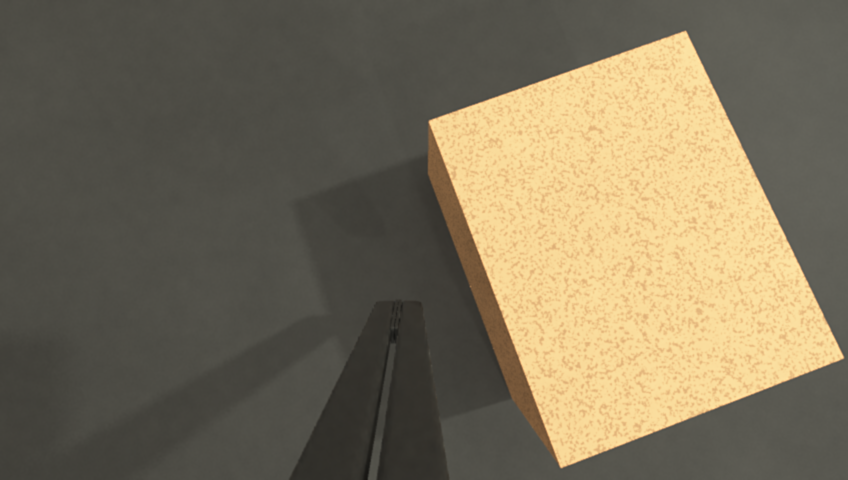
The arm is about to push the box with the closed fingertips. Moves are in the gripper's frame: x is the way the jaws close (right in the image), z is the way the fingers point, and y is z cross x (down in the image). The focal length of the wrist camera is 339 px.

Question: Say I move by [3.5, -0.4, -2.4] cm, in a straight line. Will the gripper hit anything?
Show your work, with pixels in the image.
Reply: Path of the gripper's tip: [399, 306] to [541, 340]
Height above the table: 2.4 cm to 4.7 cm
After 2.5 cm, a finger hits the box at [501, 321].
Answer: Yes.

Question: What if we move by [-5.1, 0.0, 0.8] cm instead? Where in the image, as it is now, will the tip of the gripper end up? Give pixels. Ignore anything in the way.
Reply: [245, 294]

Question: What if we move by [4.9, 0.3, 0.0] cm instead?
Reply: [558, 313]

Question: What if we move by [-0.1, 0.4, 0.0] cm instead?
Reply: [396, 319]
